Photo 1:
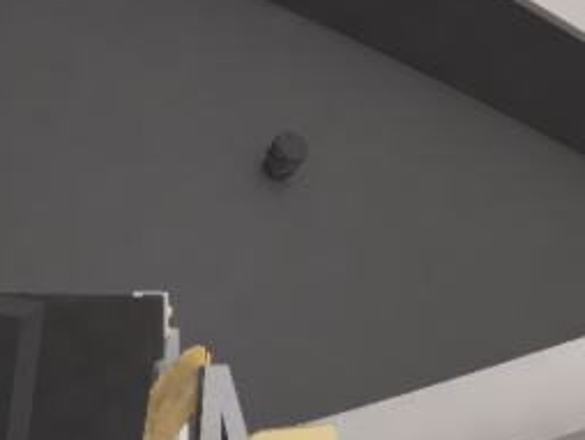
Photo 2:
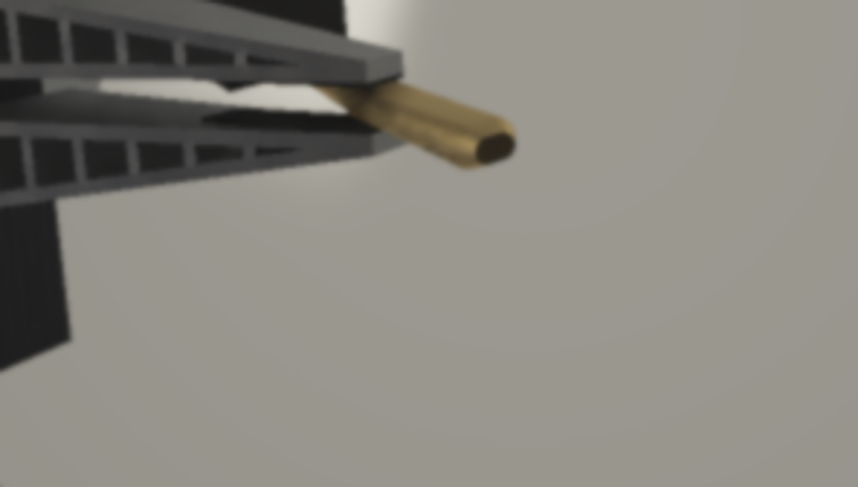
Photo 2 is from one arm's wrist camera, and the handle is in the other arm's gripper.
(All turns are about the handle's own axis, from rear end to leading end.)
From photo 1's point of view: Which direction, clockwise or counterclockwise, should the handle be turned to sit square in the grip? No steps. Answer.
counterclockwise
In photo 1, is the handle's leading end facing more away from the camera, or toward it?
away
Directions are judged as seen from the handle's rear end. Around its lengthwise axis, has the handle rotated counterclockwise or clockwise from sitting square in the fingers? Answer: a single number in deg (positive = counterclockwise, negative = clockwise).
-8
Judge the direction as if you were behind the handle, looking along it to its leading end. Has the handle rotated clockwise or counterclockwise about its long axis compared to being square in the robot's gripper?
clockwise
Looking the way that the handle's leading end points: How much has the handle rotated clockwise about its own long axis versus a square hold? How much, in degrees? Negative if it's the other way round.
+8
